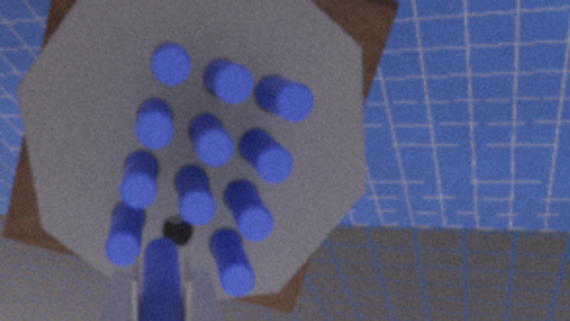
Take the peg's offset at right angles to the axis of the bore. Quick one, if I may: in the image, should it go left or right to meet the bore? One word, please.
right
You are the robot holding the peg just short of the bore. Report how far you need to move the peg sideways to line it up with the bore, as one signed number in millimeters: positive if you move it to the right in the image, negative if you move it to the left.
+4.6 mm
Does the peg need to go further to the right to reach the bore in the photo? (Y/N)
Y
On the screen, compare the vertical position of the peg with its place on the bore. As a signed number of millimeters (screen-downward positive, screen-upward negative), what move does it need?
+1.4 mm
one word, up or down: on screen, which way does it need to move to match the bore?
down
